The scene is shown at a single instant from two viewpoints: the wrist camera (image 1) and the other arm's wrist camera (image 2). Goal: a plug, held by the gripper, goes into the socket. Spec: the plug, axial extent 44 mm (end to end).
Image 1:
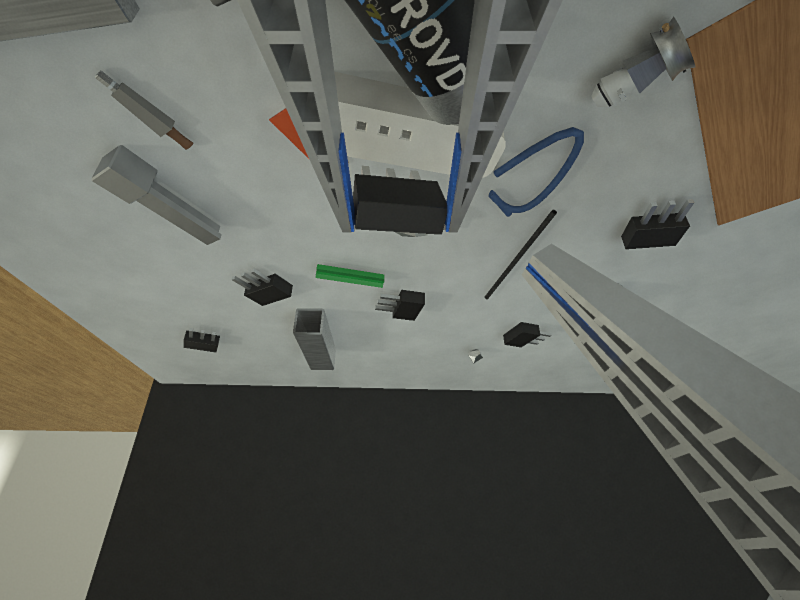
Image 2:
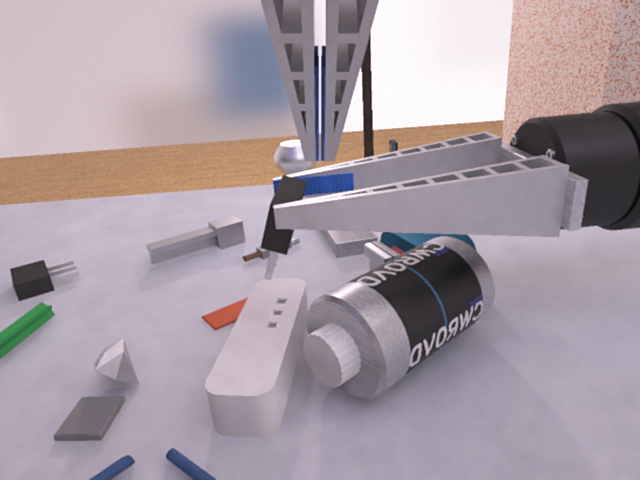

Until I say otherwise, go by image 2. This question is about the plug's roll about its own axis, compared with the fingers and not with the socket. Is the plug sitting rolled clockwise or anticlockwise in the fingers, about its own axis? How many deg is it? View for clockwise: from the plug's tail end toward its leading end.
Clockwise, 9°
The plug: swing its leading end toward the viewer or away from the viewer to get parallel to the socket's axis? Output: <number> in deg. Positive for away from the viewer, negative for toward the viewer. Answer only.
-9
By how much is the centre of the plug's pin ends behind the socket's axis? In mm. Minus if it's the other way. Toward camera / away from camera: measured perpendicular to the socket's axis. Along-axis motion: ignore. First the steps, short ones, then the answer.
Image 2: leading end at (272, 265), socket at (277, 312)
Image 1: leading end at (389, 171), socket at (384, 131)
Let g be the gap along the axis, d the offset away from image 2's camera, and s the offset to the right in image 2
s ≈ 0.5 mm
In image 2 it looks 24.5 mm out along the axis: 0.85 g + 0.52 d = 24.5
In image 1 it looks 3.2 mm across the axis (right is positive): -0.99 d - 0.11 s = 3.2
Solving: g = 30.8 mm, d = -3.3 mm
Answer: -3.3
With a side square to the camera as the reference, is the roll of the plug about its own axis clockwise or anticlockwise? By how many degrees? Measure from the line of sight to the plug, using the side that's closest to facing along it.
Clockwise, 3°
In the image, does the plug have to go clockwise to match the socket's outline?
Yes.
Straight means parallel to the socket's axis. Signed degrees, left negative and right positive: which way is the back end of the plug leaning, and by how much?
+17°
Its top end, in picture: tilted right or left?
right
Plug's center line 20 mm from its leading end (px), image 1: (394, 191)
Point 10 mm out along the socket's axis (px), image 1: (383, 144)
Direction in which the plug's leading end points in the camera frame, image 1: [-0.14, -0.67, 0.73]
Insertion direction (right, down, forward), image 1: [0.00, -0.87, 0.50]
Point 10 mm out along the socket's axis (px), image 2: (275, 296)
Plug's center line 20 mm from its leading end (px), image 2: (280, 233)
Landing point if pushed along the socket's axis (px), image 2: (278, 315)
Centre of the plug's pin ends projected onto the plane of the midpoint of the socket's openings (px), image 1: (390, 130)
